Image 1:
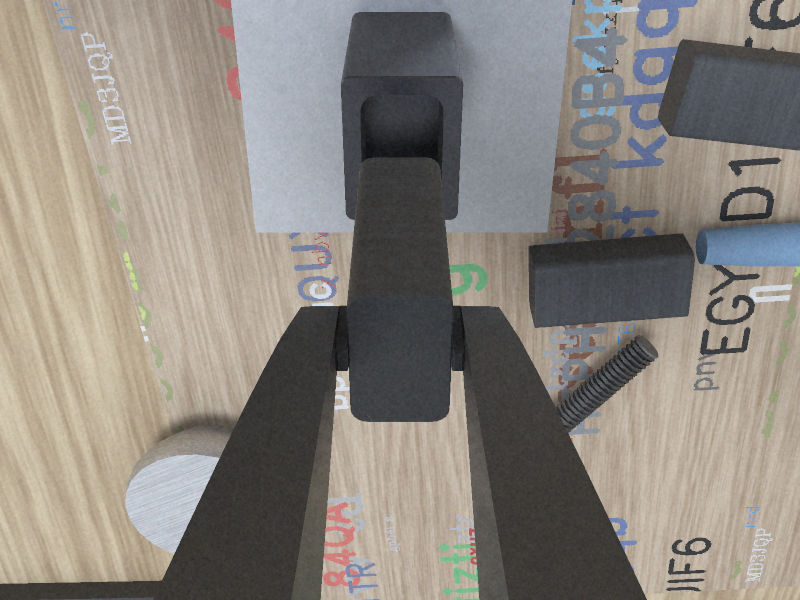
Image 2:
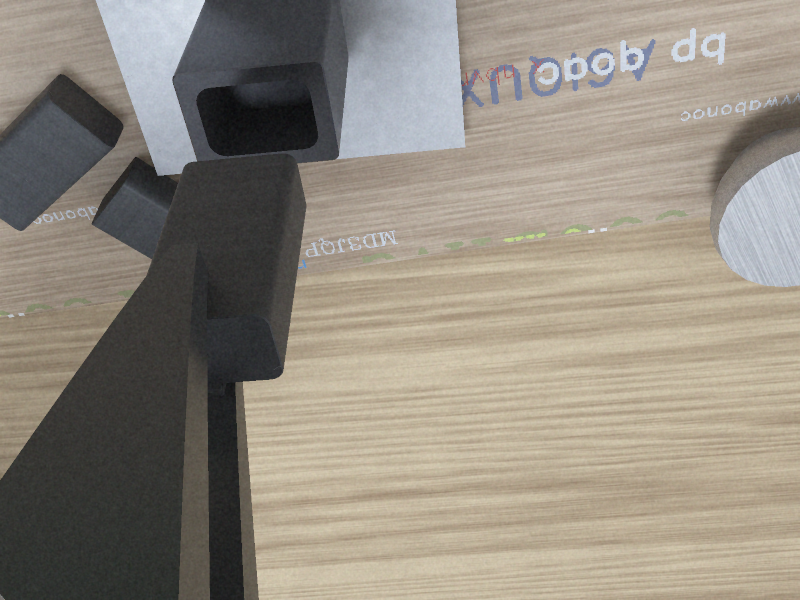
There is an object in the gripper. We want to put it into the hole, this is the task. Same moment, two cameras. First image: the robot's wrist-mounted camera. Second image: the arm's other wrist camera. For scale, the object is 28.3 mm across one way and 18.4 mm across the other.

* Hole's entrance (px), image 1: (401, 152)
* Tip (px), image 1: (399, 213)
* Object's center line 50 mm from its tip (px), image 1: (399, 338)
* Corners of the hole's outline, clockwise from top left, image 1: (359, 94), (444, 94), (440, 205), (362, 205)
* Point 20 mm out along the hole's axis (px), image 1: (402, 185)
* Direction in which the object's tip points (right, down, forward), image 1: [0.00, -0.55, 0.83]
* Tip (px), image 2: (245, 188)
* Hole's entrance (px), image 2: (258, 119)
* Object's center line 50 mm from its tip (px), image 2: (212, 327)
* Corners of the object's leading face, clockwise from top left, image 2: (180, 162), (294, 151), (308, 213), (200, 223)
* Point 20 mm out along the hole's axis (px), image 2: (248, 158)
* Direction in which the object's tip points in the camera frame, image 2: [0.00, -0.67, 0.75]
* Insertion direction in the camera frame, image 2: [0.00, -0.67, 0.74]
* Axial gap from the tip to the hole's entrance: 33.0 mm
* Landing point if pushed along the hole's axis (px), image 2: (261, 120)
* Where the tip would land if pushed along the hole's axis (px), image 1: (399, 155)
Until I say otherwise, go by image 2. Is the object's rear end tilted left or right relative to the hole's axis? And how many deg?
0 deg
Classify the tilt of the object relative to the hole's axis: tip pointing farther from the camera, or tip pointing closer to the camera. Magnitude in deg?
0 deg
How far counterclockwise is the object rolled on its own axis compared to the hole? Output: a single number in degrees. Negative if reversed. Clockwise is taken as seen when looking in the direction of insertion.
0
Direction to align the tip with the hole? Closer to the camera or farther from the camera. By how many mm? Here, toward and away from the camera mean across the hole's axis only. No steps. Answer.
Closer, 0.1 mm
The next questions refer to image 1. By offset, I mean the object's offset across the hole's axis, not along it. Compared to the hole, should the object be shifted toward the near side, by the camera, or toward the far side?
Toward the near side, 0.9 mm.
